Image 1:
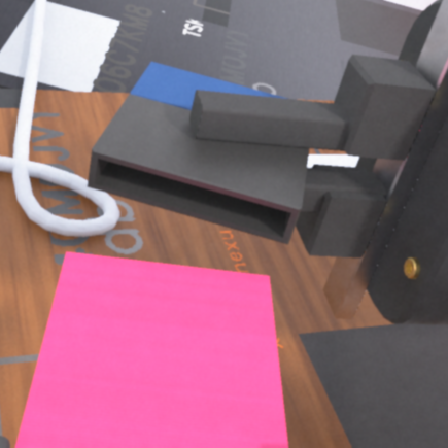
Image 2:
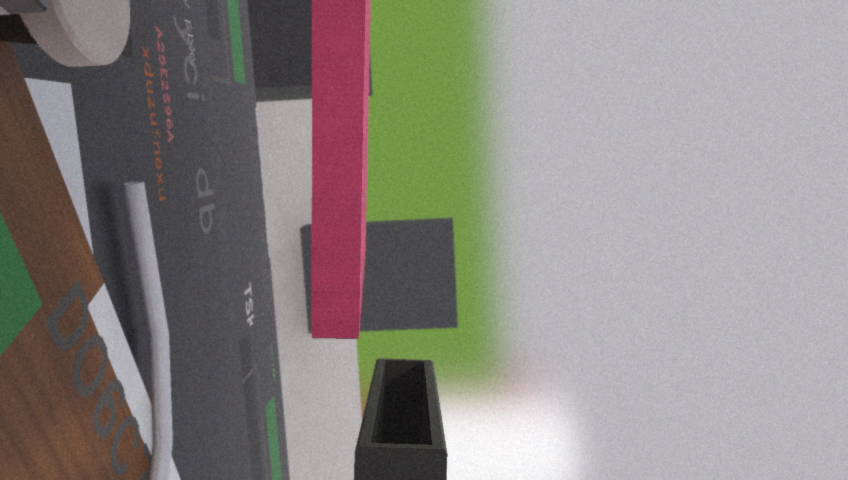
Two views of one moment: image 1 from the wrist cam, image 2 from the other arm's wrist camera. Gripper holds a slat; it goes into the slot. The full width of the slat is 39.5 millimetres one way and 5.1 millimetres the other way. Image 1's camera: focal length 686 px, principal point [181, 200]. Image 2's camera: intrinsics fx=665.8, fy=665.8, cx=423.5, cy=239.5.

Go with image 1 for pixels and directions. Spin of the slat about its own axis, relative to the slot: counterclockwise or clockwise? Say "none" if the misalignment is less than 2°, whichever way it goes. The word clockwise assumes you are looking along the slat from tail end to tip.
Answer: Counterclockwise
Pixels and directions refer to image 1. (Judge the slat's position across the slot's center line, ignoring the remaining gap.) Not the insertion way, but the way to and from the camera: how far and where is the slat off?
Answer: 8.6 mm too far from the camera
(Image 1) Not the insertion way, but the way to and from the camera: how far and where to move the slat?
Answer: 8.6 mm closer to the camera
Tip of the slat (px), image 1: [167, 273]
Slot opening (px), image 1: [190, 198]
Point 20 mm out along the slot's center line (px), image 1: [167, 256]
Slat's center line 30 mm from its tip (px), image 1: [158, 397]
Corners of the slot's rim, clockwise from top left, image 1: [97, 158], [291, 212], [282, 237], [94, 184]
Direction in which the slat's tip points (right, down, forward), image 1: [0.03, -0.58, 0.82]
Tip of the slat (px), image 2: [344, 285]
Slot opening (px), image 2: [403, 393]
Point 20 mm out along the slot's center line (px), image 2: [409, 247]
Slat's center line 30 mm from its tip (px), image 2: [347, 57]
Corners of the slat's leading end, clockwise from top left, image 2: [334, 249], [365, 250], [358, 339], [311, 339]
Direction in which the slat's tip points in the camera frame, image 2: [-0.04, 0.97, 0.23]
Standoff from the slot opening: 14.5 mm
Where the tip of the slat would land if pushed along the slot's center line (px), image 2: [340, 391]
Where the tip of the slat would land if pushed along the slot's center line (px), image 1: [183, 230]
